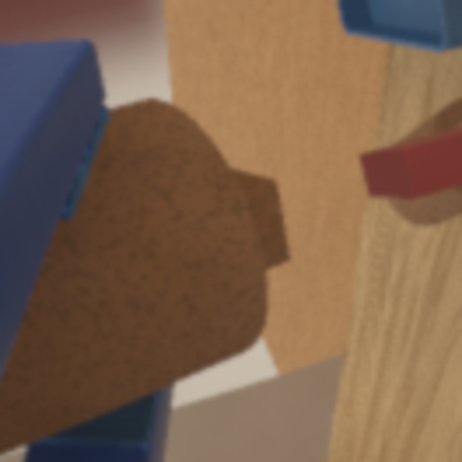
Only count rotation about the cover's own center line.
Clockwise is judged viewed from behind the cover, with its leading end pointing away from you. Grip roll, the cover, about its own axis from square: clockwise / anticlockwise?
anticlockwise
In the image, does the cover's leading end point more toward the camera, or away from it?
away
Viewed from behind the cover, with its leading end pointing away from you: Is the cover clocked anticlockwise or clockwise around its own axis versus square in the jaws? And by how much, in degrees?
anticlockwise, 21.6°
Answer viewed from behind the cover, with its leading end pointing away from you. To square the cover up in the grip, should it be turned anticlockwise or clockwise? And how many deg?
clockwise, 21.6°
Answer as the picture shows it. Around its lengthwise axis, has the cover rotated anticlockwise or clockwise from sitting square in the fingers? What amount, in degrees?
anticlockwise, 21.6°
